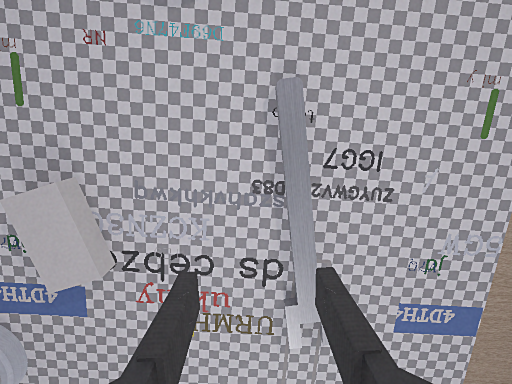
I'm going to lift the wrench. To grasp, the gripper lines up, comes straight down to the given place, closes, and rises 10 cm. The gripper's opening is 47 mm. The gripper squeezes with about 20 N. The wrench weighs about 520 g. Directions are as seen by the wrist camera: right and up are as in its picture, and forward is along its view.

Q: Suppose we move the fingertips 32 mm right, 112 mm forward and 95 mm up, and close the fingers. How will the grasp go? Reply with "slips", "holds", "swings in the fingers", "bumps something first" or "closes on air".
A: swings in the fingers
